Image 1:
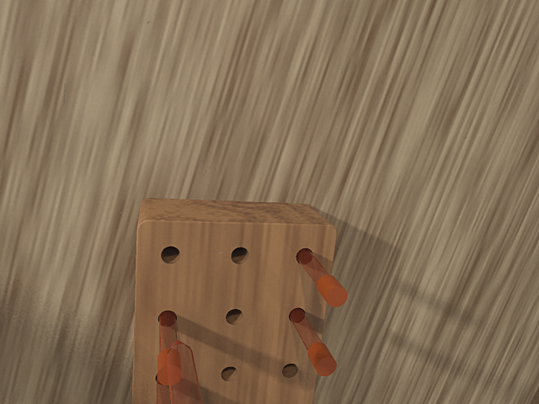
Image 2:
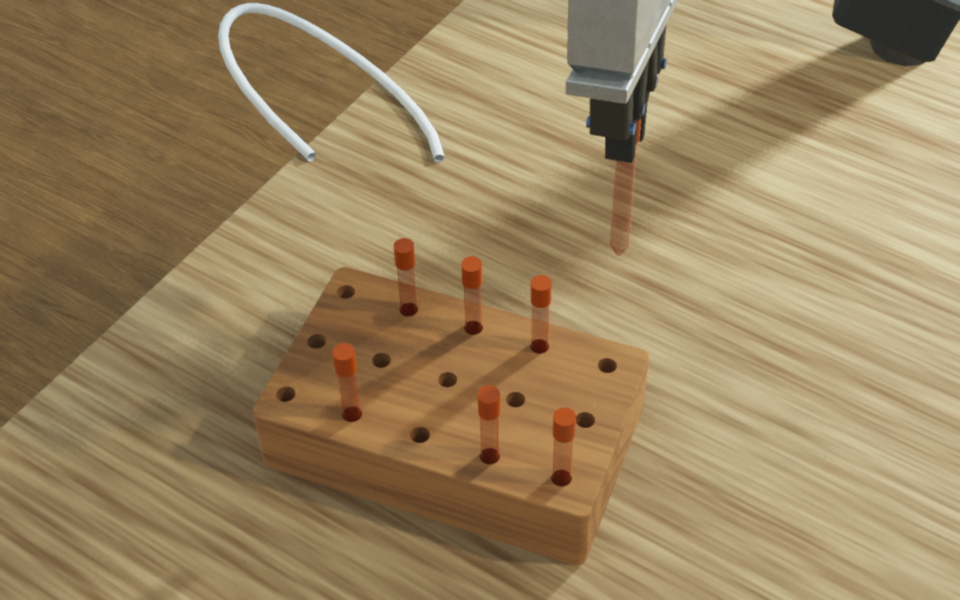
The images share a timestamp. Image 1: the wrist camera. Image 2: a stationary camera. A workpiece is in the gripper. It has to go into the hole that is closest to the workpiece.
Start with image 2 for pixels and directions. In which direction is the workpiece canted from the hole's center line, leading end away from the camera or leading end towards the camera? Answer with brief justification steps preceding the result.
Leading end at x=618, y=254
50 mm back along its center line: x=624, y=174
If it were straight, that would be at x=626, y=170
The difference has a component of 3.7 px towards the camera
At about 1.7 px/mm, that's 3.7 / 1.7 = 2.2 mm
Its back end leans asin(2.2 / 50) = 3° that way, so its leading end points away from the camera
Final answer: away
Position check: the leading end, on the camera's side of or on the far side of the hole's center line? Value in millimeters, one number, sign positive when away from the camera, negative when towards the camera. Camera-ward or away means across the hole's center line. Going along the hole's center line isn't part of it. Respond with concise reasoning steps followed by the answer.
Image 2: leading end at x=618, y=254, hole at x=607, y=365
Image 1: leading end at x=177, y=342, hole at x=170, y=255
Let g be the gap along the axis, d the offset away from image 2's camera, and s the offset to the right in image 2
s ≈ 0.7 mm
In image 2 it looks 48.4 mm out along the axis: 0.63 g + 0.78 d = 48.4
In image 1 it looks 0.4 mm across the axis (right is positive): -0.99 d - 0.13 s = 0.4
Solving: g = 77.4 mm, d = -0.5 mm
Final answer: -0.5
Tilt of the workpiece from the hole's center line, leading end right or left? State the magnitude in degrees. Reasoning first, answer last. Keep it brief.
Leading end at x=618, y=254
50 mm back along its center line: x=624, y=174
If it were straight, that would be at x=626, y=170
The difference has a component of 1.2 px left
At about 2.47 px/mm, that's 1.2 / 2.47 = 0.5 mm
Its back end leans asin(0.5 / 50) = 1° that way, so its leading end points right
Final answer: 1 deg right
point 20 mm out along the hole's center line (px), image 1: x=171, y=272
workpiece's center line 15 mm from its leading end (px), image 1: x=181, y=370
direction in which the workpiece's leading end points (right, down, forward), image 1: [-0.27, -0.27, 0.93]
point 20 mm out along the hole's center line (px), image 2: x=609, y=338
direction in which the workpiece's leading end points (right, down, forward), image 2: [0.03, 0.63, 0.78]
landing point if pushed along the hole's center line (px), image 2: x=608, y=366
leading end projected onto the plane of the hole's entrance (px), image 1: x=171, y=253
